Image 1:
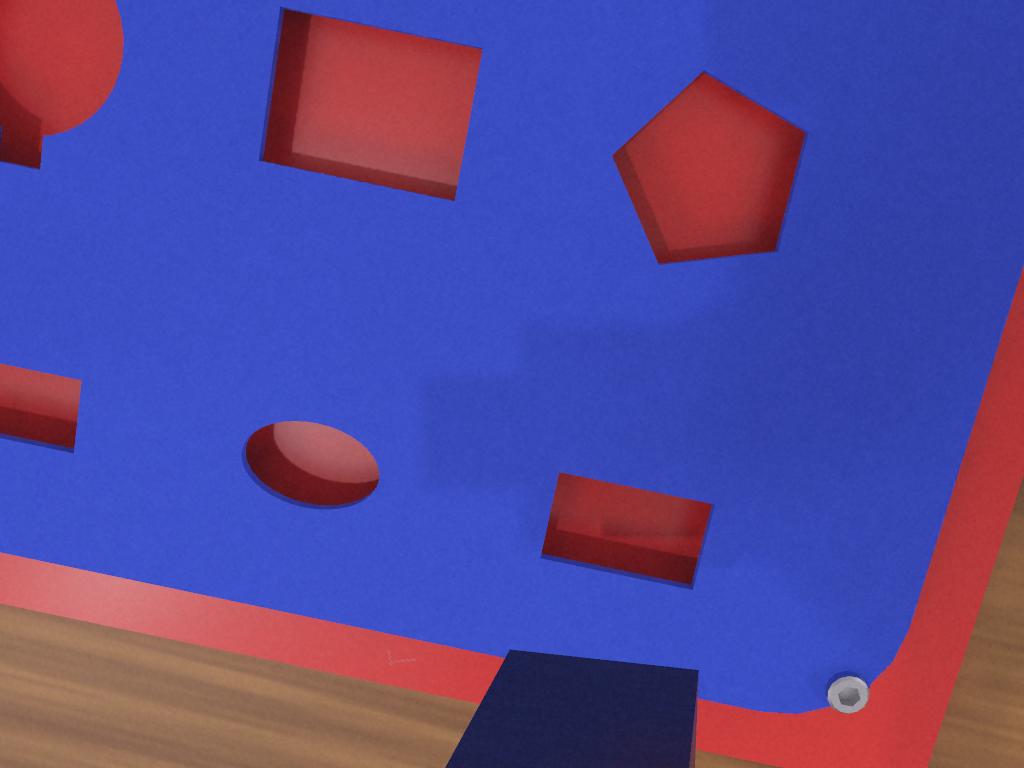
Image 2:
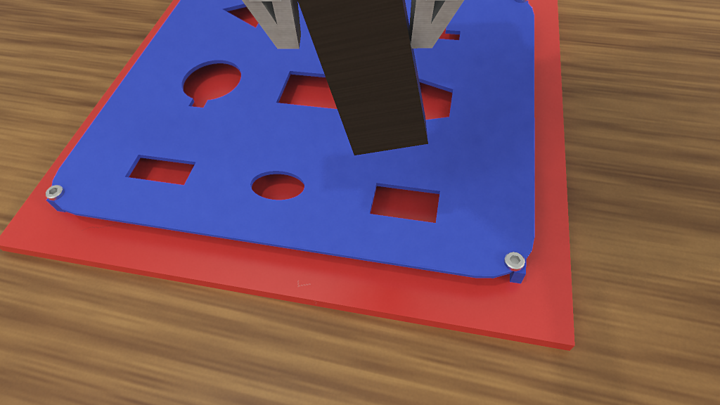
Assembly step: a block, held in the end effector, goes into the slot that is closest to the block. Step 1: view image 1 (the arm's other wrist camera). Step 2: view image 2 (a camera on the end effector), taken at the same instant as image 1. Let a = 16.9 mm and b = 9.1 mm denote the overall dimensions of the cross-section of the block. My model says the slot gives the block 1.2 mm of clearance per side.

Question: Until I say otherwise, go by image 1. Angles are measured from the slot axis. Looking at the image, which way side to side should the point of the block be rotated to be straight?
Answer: Left
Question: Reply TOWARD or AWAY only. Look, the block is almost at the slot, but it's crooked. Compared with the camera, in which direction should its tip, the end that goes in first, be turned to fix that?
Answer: TOWARD
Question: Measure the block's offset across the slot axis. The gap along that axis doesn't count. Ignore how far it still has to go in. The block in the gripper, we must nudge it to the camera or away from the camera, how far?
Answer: To the camera, 3.5 mm.
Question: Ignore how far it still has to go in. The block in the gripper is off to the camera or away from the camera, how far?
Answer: Away from the camera, 3.5 mm.
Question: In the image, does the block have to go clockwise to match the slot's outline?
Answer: Yes.
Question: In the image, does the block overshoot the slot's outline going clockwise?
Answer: No.
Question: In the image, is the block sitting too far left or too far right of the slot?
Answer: Left
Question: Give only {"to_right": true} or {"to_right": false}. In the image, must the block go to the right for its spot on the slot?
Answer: {"to_right": true}
